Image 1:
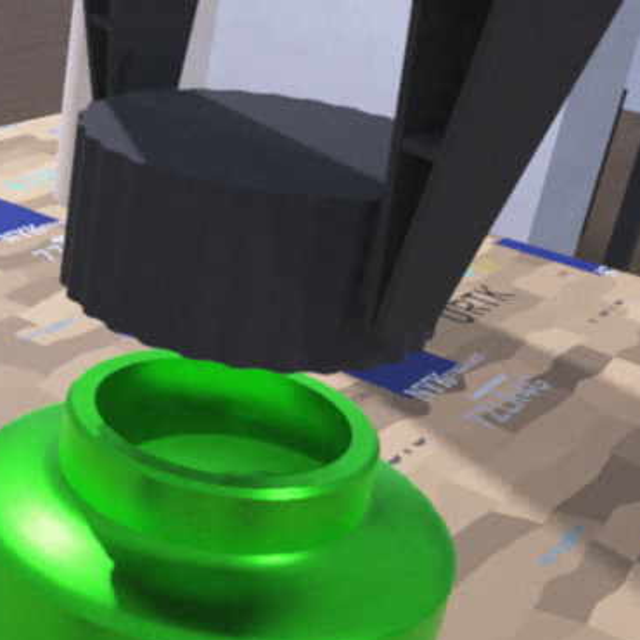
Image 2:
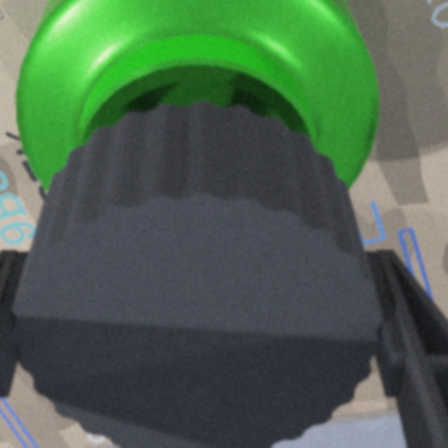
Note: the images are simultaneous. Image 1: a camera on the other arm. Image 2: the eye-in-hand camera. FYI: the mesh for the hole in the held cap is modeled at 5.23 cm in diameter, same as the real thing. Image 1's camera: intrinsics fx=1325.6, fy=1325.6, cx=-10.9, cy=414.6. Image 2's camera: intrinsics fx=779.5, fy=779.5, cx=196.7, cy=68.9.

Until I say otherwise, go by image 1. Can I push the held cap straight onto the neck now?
Yes. It's lined up and straight, so push it straight on.
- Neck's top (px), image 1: [222, 412]
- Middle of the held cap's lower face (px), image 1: [244, 294]
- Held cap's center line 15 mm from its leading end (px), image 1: [261, 200]
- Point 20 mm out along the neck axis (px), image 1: [243, 296]
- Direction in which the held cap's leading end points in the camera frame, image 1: [-0.08, 0.89, 0.46]
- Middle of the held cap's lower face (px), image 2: [197, 235]
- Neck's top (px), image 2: [197, 168]
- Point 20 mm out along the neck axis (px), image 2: [196, 233]
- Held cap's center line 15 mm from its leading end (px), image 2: [197, 296]
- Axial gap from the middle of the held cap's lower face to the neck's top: 20.5 mm
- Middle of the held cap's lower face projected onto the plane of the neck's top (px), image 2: [197, 168]
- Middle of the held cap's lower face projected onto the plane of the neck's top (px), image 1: [222, 412]
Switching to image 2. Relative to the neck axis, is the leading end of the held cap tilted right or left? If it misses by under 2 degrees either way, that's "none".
none
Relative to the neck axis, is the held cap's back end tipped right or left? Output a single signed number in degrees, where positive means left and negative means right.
0
